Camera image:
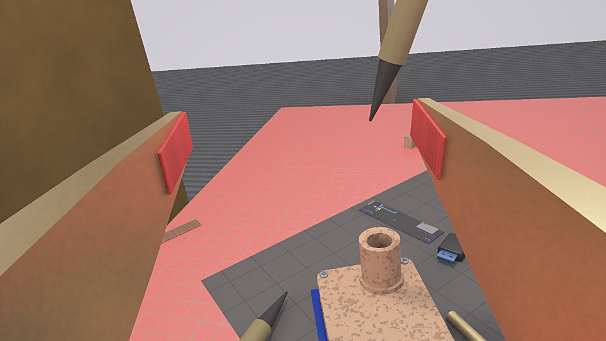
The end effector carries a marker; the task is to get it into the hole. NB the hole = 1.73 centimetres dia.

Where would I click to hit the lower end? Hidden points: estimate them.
x=370, y=121

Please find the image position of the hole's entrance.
x=379, y=238

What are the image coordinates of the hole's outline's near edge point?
x=379, y=246

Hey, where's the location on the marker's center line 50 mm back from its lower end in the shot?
x=399, y=35

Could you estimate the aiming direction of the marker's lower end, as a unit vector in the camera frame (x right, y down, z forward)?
[-0.24, 0.85, 0.46]

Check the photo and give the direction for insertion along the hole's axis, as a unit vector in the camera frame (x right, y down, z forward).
[0.12, 0.89, 0.44]

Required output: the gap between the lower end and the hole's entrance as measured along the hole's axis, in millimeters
85.2 mm

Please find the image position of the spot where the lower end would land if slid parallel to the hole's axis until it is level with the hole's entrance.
x=377, y=239

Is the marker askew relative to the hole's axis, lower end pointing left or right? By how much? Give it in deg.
left, 21°

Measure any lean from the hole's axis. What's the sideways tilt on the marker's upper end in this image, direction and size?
Right, 21°

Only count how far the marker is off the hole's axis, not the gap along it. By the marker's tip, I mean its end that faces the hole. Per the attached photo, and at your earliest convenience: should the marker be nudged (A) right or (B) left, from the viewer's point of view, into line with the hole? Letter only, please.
A

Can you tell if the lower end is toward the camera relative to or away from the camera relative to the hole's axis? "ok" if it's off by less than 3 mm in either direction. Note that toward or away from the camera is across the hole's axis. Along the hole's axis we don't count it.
ok

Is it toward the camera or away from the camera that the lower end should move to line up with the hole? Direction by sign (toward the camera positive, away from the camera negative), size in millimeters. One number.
-1.2

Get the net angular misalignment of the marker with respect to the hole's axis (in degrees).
21°
